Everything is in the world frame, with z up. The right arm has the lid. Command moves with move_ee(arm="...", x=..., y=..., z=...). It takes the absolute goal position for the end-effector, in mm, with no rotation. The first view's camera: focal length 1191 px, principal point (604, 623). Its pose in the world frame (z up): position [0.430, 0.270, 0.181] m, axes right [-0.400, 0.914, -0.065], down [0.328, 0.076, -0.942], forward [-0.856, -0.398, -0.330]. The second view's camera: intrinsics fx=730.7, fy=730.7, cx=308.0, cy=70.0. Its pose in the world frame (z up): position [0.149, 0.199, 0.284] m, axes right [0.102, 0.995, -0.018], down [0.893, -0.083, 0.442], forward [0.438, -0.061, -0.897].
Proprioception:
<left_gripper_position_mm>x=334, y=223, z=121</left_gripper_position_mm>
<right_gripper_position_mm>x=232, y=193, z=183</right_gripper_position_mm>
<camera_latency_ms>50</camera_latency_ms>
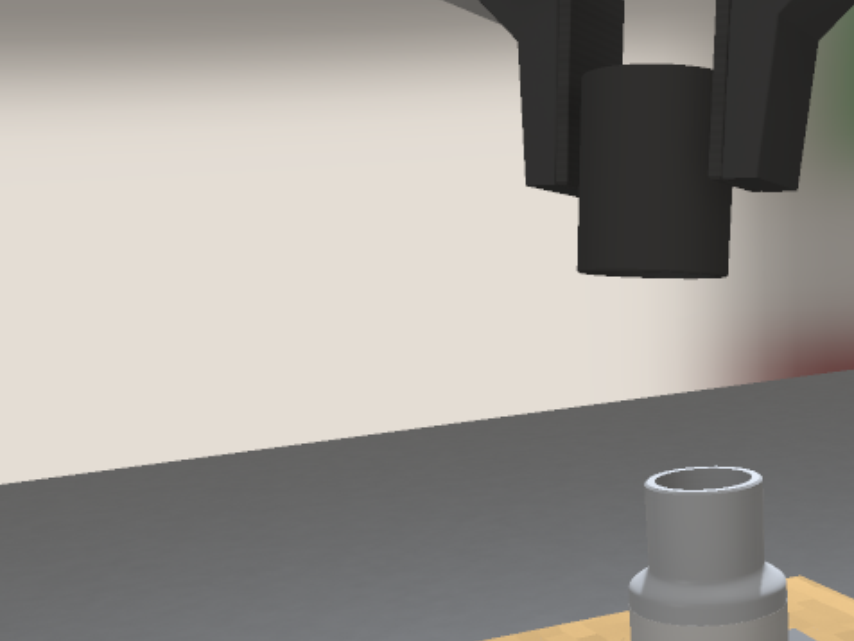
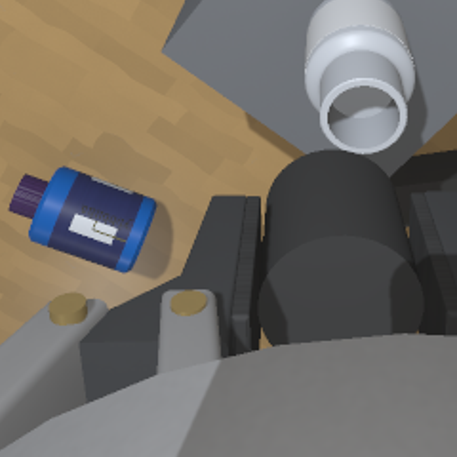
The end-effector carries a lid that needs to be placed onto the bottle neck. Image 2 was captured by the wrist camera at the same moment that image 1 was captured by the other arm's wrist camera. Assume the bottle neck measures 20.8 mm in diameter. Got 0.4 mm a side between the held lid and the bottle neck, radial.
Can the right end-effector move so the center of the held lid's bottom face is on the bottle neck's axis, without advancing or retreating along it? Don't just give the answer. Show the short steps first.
Now at x=232, y=193, z=183
Move by x=0, y=8, z=0
x: 232 + 0 = 232
y: 193 + 8 = 201
z: 183 + 0 = 183
Answer: move_ee(arm="right", x=232, y=201, z=183)

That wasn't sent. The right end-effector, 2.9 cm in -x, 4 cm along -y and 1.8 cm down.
move_ee(arm="right", x=203, y=153, z=165)
